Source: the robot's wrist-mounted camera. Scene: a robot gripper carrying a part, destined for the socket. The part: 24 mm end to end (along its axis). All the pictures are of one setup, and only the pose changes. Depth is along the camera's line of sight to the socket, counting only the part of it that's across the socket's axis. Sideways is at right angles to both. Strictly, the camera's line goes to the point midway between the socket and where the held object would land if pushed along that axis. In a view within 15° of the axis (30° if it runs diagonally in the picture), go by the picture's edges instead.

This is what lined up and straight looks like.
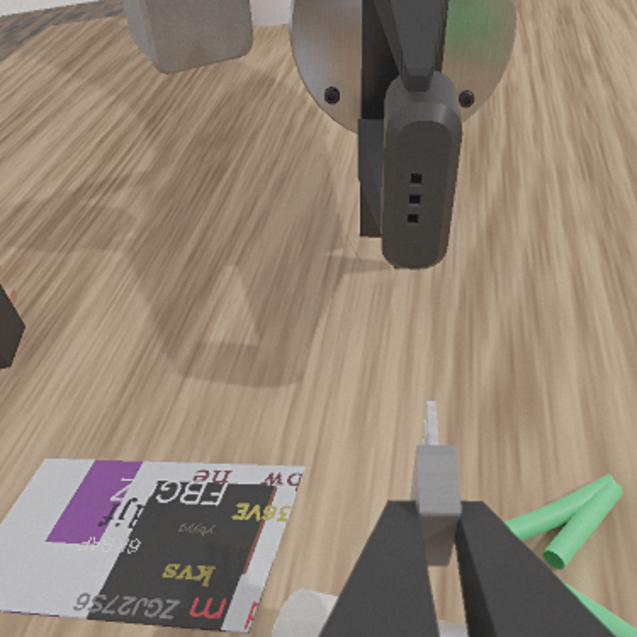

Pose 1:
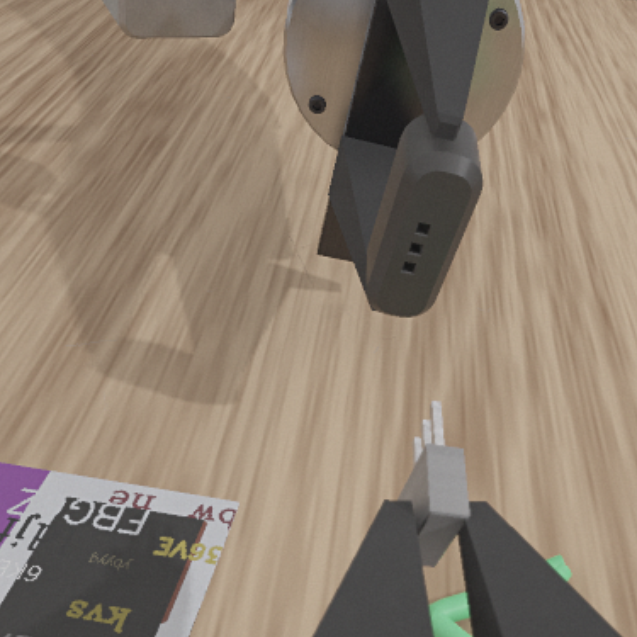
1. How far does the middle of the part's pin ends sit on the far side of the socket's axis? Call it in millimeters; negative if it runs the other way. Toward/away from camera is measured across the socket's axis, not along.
0

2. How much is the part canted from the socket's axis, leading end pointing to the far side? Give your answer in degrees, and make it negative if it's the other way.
0

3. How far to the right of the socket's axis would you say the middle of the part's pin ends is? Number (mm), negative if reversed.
0

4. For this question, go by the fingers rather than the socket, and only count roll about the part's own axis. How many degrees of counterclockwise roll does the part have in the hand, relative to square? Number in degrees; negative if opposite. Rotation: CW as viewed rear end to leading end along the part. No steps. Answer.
-13
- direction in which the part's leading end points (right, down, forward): [-0.01, -0.81, 0.59]

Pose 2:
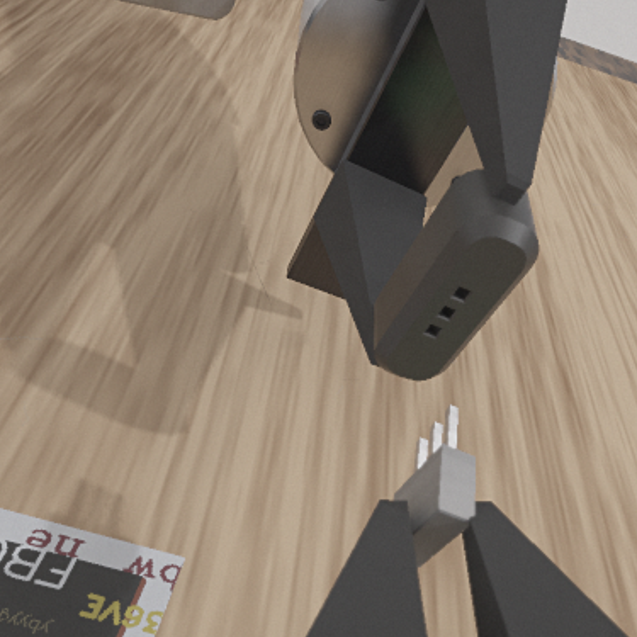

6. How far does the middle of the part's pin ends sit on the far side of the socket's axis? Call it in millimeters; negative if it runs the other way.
+5

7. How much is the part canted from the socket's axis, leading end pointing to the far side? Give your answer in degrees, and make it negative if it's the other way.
+3

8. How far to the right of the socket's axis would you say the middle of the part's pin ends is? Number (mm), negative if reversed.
-3

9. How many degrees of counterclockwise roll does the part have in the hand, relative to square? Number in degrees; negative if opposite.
-25
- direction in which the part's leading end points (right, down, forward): [0.10, -0.78, 0.61]

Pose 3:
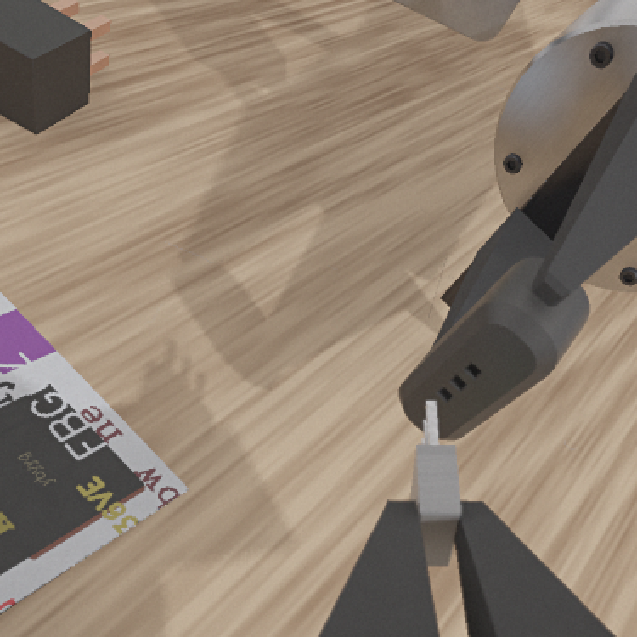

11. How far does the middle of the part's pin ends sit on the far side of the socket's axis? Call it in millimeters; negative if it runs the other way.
0

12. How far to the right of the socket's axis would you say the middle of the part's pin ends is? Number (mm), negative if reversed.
0

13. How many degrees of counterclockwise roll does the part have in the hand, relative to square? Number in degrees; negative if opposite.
0
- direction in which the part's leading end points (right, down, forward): [-0.01, -0.81, 0.59]

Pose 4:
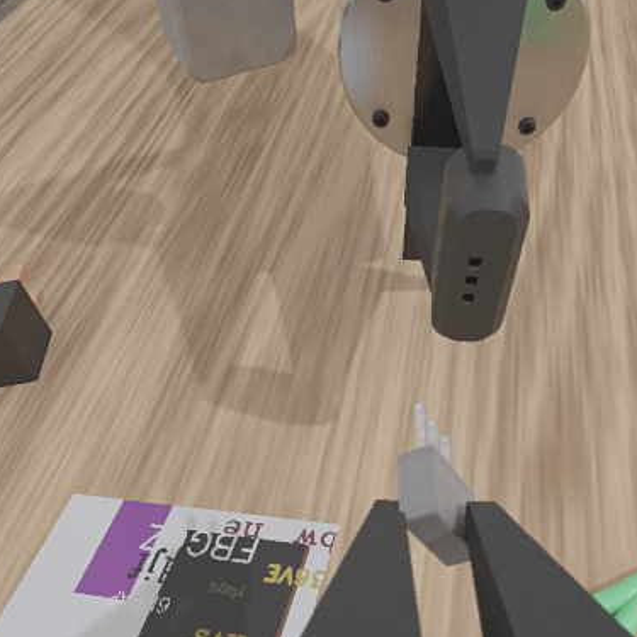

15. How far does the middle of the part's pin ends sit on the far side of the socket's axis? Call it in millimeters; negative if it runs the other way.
-7

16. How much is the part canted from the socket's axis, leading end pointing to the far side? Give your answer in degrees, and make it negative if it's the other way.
+5

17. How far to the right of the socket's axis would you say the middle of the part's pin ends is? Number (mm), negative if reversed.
-7

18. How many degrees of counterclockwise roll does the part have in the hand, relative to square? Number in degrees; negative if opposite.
+31
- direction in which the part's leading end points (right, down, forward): [-0.01, -0.81, 0.59]

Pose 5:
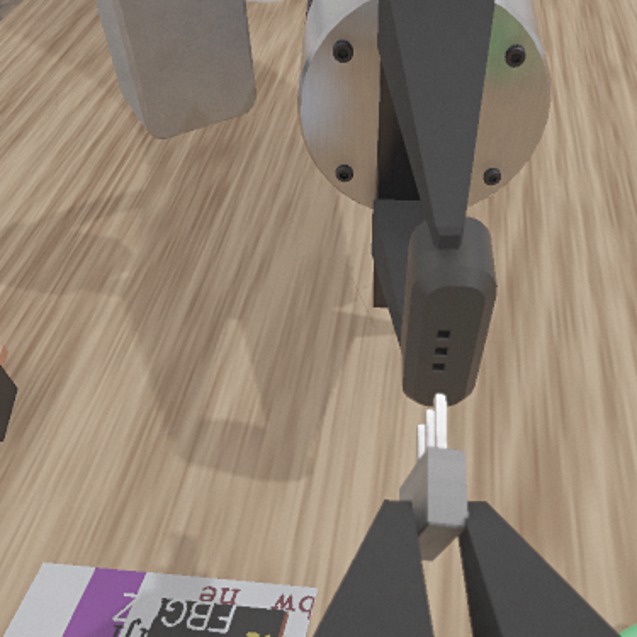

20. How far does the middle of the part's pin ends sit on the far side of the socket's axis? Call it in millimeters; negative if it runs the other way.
-14

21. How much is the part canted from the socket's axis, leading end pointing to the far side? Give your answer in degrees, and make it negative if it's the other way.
-5

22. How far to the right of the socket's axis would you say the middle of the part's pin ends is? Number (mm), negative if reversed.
-3

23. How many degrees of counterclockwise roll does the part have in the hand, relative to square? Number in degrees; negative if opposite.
-12
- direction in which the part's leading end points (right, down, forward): [0.02, -0.89, 0.45]

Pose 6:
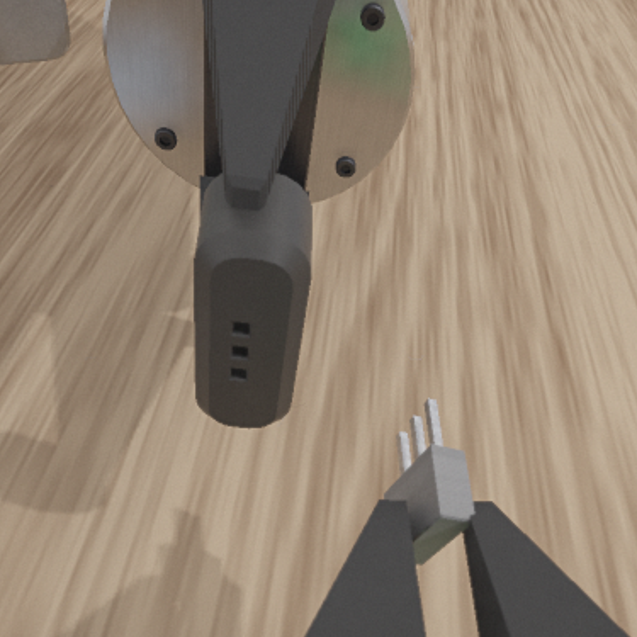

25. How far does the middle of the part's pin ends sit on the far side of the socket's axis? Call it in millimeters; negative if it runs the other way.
+15

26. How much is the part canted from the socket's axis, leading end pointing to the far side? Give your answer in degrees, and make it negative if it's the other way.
-2

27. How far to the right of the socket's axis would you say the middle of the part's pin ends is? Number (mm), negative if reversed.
+28

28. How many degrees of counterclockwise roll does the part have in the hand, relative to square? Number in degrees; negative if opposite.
-24
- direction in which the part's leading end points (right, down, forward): [-0.07, -0.84, 0.53]
